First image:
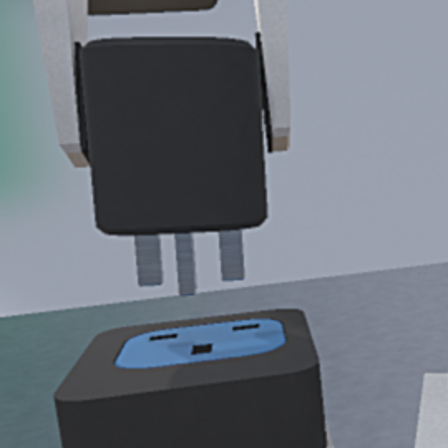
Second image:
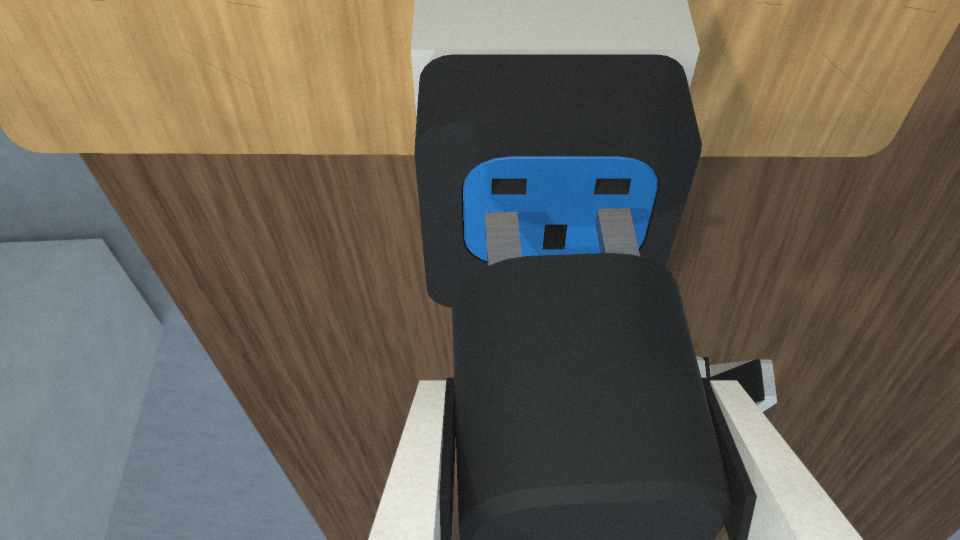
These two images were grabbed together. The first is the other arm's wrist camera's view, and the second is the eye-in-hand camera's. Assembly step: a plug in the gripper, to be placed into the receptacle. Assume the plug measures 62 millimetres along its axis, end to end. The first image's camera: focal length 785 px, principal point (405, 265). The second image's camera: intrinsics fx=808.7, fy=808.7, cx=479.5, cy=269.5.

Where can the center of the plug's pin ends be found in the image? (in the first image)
(190, 288)

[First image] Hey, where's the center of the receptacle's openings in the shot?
(203, 341)

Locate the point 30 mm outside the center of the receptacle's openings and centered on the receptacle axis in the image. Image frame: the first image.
(189, 227)

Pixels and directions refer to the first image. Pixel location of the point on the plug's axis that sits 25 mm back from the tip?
(183, 193)

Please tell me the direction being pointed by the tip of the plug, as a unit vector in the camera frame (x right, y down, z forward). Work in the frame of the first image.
[0.03, 0.99, 0.15]

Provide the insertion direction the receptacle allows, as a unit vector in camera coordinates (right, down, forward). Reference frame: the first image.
[0.07, 0.98, 0.19]

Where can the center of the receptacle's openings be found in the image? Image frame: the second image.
(557, 215)

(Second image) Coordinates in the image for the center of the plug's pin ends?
(553, 246)

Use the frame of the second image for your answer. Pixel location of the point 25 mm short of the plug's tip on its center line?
(566, 348)

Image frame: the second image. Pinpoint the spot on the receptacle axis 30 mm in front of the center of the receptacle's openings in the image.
(565, 329)

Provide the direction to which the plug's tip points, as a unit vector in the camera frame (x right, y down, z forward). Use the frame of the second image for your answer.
[-0.05, -0.78, 0.62]

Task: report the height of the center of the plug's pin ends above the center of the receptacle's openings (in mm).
13

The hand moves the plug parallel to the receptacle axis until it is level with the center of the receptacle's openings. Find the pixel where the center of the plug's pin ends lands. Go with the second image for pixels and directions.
(549, 198)

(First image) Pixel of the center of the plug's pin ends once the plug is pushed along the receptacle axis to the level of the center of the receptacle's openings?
(196, 336)

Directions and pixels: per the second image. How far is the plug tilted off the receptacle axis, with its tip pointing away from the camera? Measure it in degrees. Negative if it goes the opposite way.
1

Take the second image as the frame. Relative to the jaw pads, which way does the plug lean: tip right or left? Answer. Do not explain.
Left

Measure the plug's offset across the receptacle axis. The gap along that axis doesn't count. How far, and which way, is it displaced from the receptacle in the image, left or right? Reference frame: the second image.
1 mm left

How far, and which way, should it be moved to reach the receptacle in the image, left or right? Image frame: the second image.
1 mm right

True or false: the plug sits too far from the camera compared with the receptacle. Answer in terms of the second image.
False

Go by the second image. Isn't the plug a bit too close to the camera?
Yes

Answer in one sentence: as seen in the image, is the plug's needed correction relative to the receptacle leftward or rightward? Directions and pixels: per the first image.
Its needed correction is rightward.
